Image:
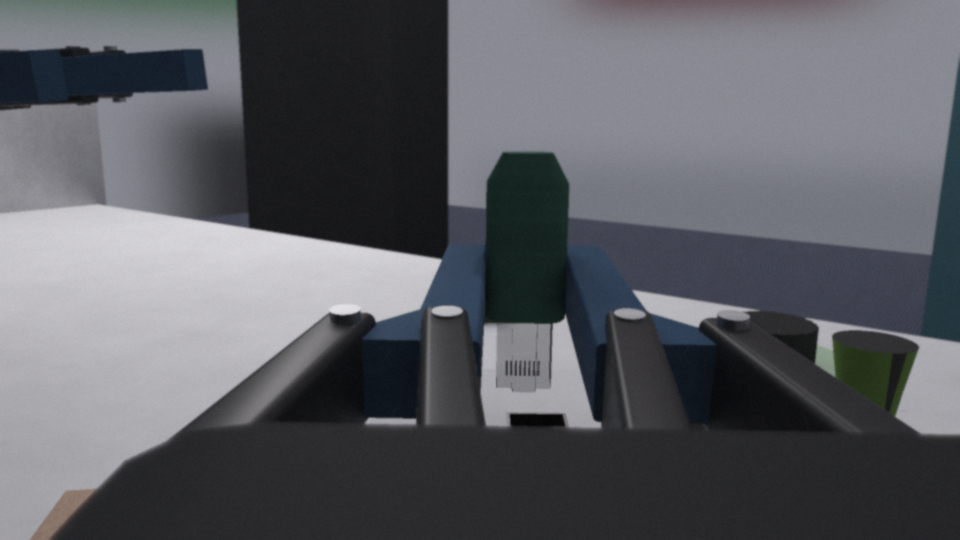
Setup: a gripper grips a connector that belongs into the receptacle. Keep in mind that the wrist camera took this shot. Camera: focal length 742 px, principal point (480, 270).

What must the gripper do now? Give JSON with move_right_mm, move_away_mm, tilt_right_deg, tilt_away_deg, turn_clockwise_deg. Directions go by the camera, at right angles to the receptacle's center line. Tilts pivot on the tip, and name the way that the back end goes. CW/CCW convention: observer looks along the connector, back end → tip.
{"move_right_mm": 3.3, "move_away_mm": 1.0, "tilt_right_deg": 0, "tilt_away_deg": 0, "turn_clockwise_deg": -1}
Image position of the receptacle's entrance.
(537, 420)
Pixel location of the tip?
(522, 383)
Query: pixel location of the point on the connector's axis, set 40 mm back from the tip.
(527, 198)
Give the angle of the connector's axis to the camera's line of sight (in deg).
69 degrees
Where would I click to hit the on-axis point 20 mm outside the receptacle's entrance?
(539, 332)
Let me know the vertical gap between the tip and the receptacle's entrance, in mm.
8.8 mm
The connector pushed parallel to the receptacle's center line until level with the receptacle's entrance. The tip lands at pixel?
(522, 421)
